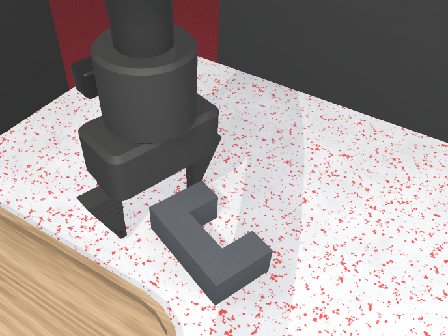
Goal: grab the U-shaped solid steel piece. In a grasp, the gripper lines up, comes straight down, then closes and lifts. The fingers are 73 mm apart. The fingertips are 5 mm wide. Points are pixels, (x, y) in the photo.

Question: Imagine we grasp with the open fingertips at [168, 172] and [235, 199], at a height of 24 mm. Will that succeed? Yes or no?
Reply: No
